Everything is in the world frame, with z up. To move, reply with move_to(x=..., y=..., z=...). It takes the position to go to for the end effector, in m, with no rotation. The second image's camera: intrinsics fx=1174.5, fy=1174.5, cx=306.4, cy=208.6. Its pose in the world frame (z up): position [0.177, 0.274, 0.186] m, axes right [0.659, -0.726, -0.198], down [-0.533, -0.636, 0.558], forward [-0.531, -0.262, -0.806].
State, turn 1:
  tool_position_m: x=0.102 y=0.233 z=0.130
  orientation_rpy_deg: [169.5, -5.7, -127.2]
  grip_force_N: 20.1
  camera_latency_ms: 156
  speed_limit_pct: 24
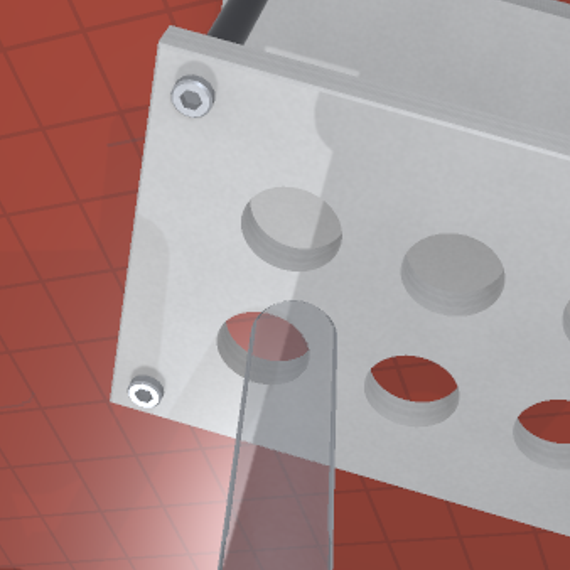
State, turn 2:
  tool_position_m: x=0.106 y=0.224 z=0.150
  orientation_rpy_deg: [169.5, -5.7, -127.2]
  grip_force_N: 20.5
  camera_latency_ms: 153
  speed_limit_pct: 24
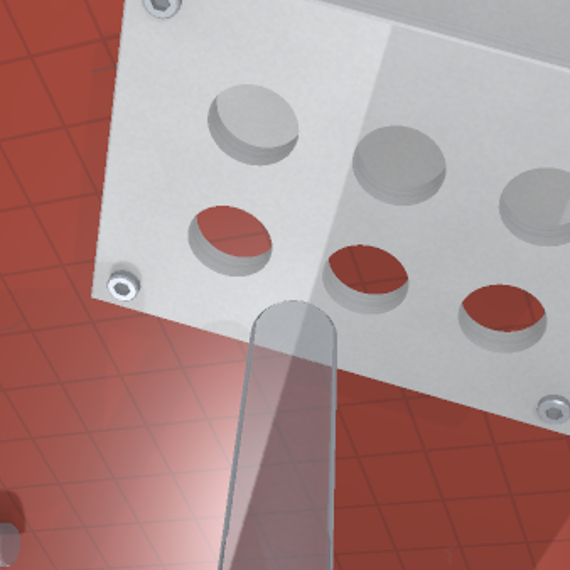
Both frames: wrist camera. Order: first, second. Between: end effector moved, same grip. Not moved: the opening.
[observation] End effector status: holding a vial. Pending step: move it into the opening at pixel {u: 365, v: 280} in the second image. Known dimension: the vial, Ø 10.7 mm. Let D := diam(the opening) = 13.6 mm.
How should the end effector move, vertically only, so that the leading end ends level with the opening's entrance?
move_to(x=0.106, y=0.224, z=0.116)
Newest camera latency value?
153 ms
